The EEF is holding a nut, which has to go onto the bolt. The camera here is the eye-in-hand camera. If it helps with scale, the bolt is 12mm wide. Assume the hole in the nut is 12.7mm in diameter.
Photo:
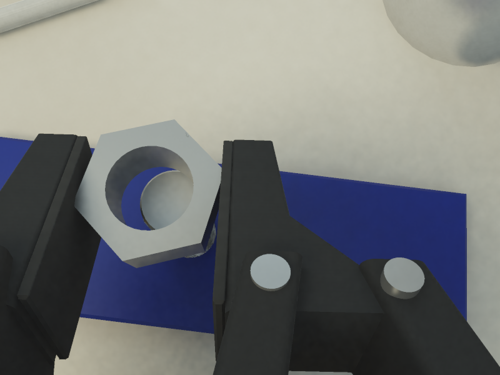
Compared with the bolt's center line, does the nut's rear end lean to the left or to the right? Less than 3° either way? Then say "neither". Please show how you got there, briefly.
Bottom at (160, 203)
10 mm back along its center line: (149, 187)
If it were straight, that would be at (149, 187)
The difference has a component of 0.5 px to the right
At about 6.93 px/mm, that's 0.5 / 6.93 = 0.1 mm
Its rear end leans asin(0.1 / 10) = 1° that way, so its bottom points to the left
Answer: neither

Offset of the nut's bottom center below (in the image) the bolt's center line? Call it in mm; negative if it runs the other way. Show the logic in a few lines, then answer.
Bottom at (160, 203), bolt at (173, 202)
Gap along the axis ≈ 1.4 mm
Pushed straight on, it lands at (161, 205)
Its miss has a component of 3.3 px toward the bottom of the picture
Scale that way ≈ 5.78 px/mm
Offset = 3.3 / 5.78 = 0.6 mm
Answer: 0.6
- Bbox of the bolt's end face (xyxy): [139, 169, 207, 235]
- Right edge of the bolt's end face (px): (207, 202)
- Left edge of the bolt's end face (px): (139, 201)
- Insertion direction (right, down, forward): [-0.03, 0.26, 0.97]
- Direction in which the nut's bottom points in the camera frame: [-0.03, 0.26, 0.96]
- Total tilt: 0°
